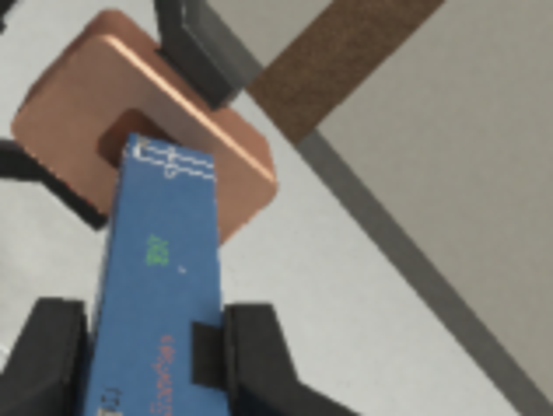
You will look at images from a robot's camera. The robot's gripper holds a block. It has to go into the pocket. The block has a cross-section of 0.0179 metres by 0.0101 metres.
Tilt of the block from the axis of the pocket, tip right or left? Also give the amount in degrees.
0°
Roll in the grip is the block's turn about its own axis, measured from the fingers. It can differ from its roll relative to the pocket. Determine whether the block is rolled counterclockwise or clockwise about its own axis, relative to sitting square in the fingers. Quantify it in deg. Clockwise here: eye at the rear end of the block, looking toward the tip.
16° clockwise
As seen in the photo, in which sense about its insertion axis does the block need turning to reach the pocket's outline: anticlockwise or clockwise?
clockwise
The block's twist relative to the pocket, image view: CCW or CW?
CCW
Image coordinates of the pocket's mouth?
[149, 158]
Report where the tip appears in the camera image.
[165, 163]
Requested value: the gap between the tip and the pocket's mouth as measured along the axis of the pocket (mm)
0.6
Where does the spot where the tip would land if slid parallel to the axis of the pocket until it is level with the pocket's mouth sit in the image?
[165, 162]
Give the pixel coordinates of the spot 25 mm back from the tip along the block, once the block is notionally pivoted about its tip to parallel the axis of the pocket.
[161, 223]
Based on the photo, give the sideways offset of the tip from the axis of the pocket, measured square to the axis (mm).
3.4
